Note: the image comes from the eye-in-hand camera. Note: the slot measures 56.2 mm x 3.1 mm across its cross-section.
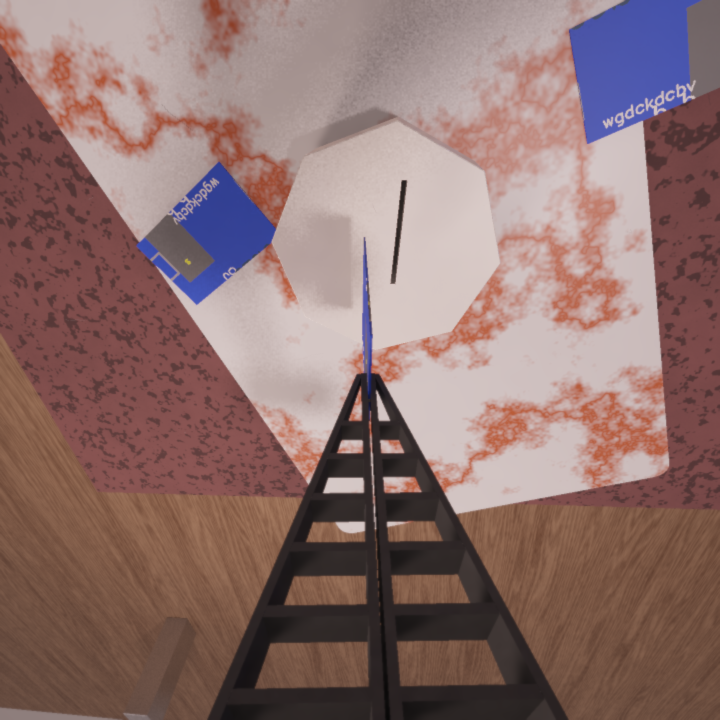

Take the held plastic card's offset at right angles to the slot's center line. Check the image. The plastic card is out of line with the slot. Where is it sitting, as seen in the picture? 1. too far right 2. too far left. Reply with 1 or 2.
2

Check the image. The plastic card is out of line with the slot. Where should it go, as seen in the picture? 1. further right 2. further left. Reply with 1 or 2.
1

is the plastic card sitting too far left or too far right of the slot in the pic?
too far left

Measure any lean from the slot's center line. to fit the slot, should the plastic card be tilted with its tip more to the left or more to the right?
right

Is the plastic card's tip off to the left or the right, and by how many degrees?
The left, 7°

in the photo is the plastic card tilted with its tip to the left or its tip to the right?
left

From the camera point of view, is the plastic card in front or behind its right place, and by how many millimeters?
Behind, 21.6 mm

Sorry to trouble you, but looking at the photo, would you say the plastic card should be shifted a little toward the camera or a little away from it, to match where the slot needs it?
toward

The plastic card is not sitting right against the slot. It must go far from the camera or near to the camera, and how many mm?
Near to the camera, by 21.6 mm.

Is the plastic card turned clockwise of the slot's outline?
No.

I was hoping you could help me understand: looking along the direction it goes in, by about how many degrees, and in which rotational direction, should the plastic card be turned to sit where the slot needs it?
3° clockwise

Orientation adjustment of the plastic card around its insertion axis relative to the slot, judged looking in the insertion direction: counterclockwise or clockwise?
clockwise

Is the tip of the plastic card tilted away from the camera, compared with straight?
No

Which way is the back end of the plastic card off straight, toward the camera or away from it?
Away from the camera, by 3°.

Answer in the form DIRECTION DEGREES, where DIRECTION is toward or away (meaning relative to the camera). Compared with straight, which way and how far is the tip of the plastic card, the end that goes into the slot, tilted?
toward 3
